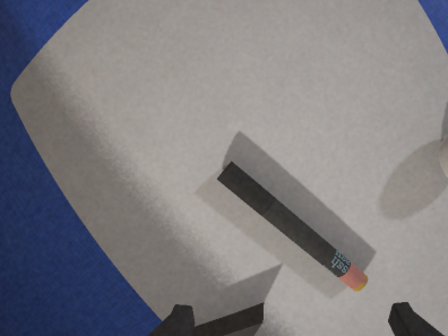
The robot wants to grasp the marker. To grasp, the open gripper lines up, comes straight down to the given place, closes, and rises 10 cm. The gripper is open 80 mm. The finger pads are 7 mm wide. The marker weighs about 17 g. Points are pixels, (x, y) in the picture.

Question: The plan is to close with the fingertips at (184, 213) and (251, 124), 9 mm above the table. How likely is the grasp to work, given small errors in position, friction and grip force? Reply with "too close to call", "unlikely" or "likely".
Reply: too close to call
